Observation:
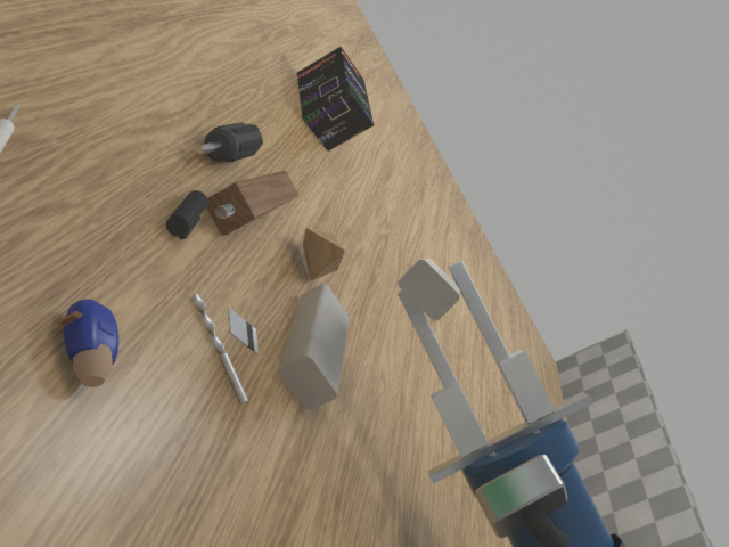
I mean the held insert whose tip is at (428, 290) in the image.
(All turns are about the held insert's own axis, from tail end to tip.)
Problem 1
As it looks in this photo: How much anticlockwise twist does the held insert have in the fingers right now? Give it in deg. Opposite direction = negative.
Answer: 19

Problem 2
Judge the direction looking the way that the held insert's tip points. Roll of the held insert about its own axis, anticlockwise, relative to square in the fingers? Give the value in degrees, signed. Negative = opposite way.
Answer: -19
